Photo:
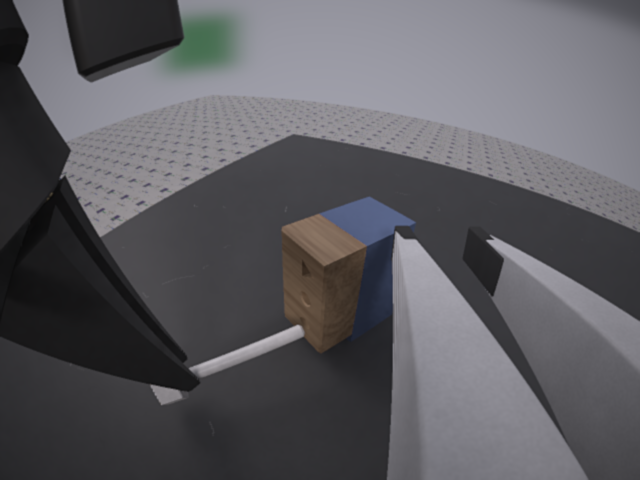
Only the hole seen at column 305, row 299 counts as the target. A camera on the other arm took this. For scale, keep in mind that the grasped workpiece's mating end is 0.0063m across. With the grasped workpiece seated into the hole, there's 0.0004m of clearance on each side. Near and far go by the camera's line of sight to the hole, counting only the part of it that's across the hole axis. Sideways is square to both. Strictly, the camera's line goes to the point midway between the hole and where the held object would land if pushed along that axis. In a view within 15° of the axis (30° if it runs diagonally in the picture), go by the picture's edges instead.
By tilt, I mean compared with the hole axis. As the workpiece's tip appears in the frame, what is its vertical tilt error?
Tip tilted down

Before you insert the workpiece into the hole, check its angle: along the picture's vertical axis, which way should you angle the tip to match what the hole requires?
Up

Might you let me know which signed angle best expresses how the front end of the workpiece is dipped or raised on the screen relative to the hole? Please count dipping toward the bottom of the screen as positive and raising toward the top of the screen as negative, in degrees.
+4.4°

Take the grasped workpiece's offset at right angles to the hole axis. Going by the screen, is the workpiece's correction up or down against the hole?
The correction is up on the screen.

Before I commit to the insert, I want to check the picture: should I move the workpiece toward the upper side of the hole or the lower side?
Move it toward the upper side in the picture.

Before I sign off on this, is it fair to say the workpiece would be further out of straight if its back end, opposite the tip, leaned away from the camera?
Yes

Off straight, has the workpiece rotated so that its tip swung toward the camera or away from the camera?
Toward the camera
